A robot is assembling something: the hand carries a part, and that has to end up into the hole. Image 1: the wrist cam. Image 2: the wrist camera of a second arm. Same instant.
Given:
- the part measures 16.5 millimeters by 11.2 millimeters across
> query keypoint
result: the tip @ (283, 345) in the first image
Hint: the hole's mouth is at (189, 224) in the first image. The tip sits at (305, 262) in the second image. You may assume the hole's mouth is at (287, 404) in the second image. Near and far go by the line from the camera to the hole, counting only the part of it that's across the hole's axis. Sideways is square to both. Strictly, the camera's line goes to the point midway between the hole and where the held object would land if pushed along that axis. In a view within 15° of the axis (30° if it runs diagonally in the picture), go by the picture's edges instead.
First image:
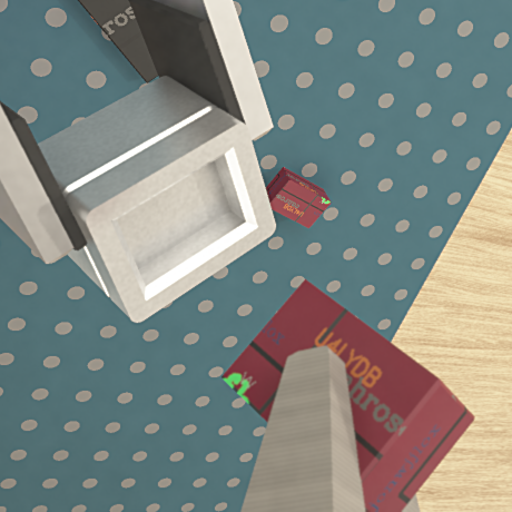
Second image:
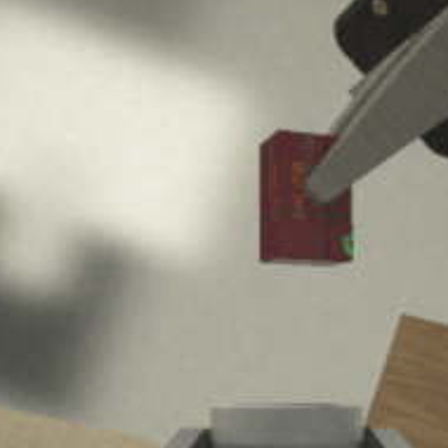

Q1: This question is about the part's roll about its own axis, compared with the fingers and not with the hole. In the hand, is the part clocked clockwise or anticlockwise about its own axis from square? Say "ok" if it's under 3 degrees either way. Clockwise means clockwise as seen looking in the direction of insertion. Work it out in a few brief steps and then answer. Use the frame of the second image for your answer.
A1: Across its tip, its midline runs from (269, 260) to (339, 264)
Square in the fingers, that would run from (269, 260) to (339, 264)
So it's rolled about 0°
So: ok
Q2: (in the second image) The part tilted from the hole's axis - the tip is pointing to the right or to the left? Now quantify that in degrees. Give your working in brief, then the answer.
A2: Tip at (305, 262)
20 mm back along its center line: (305, 168)
If it were straight, that would be at (303, 170)
The difference has a component of 1.5 px to the right
At about 4.73 px/mm, that's 1.5 / 4.73 = 0.3 mm
Its back end leans asin(0.3 / 20) = 1° that way, so its tip points to the left
So: Left, 1 degree
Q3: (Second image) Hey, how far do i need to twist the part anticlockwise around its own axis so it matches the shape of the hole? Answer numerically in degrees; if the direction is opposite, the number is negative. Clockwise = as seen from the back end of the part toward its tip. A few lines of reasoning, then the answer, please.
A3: Across its tip, its midline runs from (269, 260) to (339, 264)
Matched to the hole, that would run from (267, 262) to (343, 263)
So it's rolled about 21° anticlockwise
So: -21
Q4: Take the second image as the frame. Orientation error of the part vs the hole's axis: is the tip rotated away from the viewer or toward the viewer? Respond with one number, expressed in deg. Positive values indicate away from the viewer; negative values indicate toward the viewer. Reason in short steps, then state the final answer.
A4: Tip at (305, 262)
20 mm back along its center line: (305, 168)
If it were straight, that would be at (303, 170)
The difference has a component of 1.5 px toward the viewer
At about 1.38 px/mm, that's 1.5 / 1.38 = 1.1 mm
Its back end leans asin(1.1 / 20) = 3° that way, so its tip points away from the viewer
So: 3
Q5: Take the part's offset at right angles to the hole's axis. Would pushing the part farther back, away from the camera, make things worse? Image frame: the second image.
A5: Yes
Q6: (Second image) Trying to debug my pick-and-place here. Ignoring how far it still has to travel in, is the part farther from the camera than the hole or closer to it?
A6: Farther
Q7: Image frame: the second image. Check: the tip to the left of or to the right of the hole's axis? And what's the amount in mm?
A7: Right, 4.0 mm
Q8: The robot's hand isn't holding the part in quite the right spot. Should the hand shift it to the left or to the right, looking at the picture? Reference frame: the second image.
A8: It should shift it to the left.
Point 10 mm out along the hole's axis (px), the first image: (224, 252)
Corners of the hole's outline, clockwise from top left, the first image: (120, 222), (229, 156), (250, 225), (149, 290)
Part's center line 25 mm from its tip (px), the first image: (406, 449)
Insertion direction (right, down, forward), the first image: [-0.63, -0.41, 0.65]
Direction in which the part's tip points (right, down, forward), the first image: [-0.61, -0.38, 0.69]
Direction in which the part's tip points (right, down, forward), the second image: [-0.01, 1.00, 0.03]
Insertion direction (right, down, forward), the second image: [0.00, 1.00, -0.03]
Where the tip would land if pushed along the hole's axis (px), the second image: (306, 404)
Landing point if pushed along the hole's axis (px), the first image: (172, 248)
